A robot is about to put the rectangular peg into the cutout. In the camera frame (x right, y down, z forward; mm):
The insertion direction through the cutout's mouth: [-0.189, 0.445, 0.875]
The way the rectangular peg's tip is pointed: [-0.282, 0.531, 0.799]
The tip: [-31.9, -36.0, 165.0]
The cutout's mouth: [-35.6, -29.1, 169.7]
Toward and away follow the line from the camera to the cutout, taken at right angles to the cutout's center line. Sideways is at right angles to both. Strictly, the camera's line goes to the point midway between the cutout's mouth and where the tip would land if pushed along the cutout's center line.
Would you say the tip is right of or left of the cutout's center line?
right
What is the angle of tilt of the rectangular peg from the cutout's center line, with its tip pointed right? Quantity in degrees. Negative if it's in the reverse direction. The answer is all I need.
-6
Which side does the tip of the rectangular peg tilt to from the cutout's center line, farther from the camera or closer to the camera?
closer
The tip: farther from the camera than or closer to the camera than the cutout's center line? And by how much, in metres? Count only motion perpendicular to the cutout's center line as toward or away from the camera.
0.004 m farther
